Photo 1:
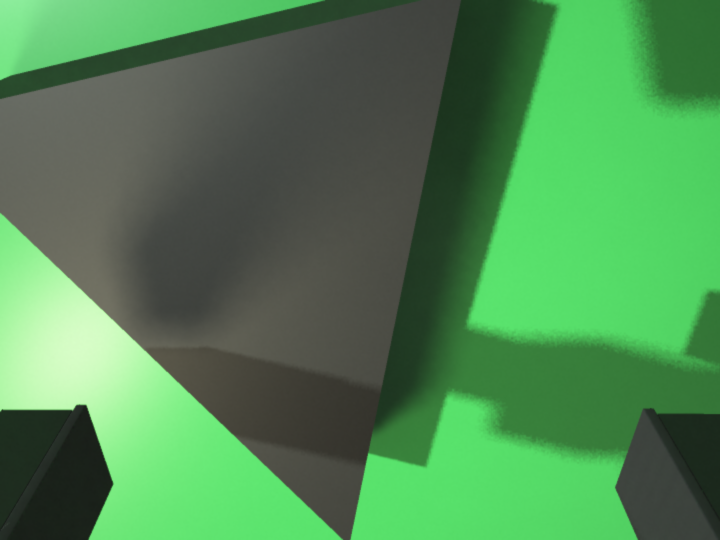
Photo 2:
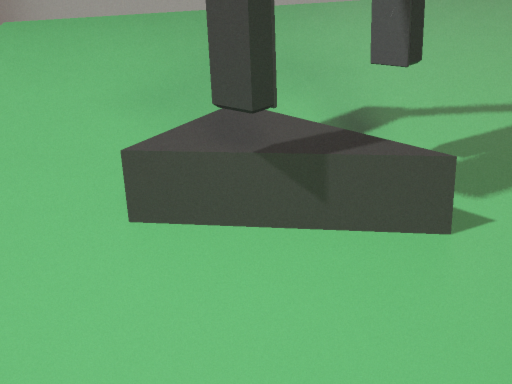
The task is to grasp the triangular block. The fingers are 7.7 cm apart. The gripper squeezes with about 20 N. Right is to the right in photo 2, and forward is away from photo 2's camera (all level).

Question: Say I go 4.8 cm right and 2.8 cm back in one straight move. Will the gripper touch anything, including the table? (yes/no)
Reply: no
